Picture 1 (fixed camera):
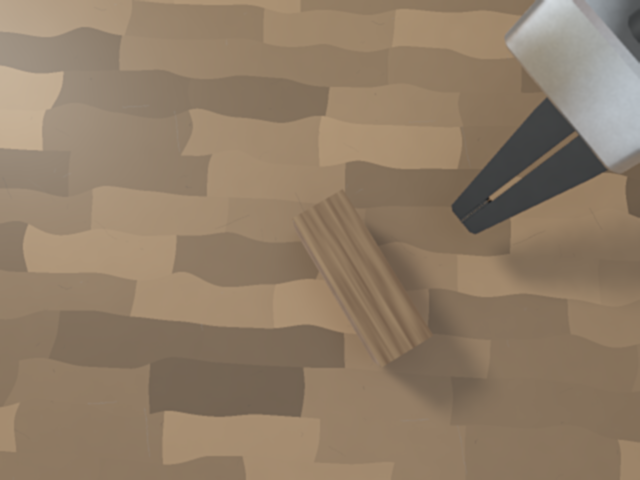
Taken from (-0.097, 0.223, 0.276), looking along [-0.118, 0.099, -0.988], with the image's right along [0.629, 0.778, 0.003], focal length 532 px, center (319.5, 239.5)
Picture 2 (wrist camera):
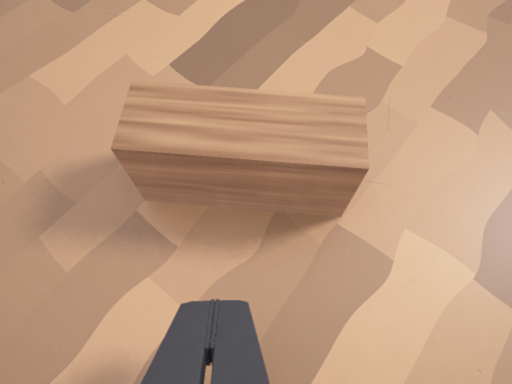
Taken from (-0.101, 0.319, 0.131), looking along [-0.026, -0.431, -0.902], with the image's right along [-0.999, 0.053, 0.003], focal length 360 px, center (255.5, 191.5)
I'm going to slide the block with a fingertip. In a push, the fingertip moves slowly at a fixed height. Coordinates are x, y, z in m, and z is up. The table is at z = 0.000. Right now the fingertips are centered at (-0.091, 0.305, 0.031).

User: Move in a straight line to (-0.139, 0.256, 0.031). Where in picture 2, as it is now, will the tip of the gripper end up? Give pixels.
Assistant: (362, 144)

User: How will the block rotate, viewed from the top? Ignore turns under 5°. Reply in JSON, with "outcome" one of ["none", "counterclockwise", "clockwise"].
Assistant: {"outcome": "counterclockwise"}
